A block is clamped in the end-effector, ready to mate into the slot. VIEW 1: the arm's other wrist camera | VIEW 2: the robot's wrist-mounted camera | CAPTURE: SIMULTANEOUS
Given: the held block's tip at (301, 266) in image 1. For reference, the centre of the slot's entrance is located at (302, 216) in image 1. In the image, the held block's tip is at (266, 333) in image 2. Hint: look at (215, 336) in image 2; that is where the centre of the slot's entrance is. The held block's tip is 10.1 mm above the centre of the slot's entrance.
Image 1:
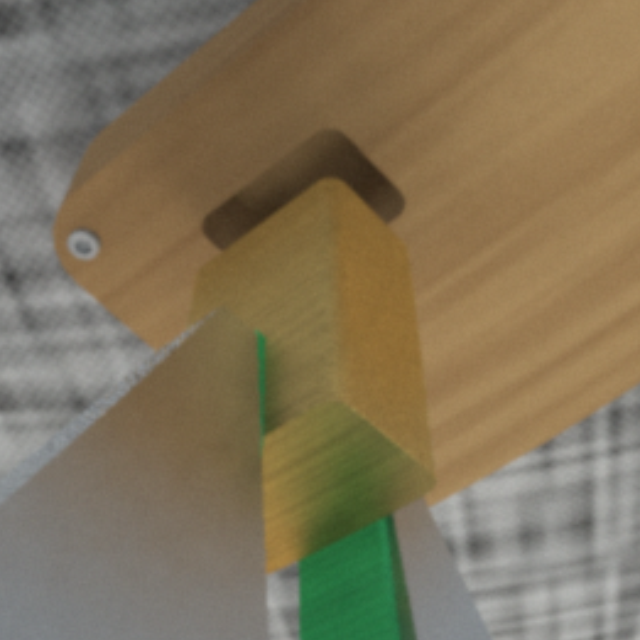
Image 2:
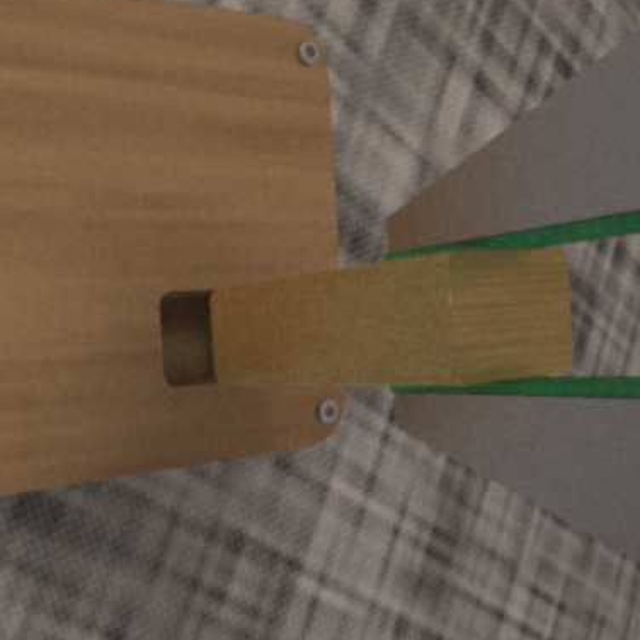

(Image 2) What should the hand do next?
It's lined up and straight, so slide it straight in.
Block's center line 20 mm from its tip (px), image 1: (296, 397)
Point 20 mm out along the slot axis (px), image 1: (297, 327)
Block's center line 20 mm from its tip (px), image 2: (403, 322)
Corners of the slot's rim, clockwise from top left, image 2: (158, 291), (263, 287), (269, 377), (164, 388)
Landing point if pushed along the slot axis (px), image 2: (214, 337)
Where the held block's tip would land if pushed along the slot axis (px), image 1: (303, 215)

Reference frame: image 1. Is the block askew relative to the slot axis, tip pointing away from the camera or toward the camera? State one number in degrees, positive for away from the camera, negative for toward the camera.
0
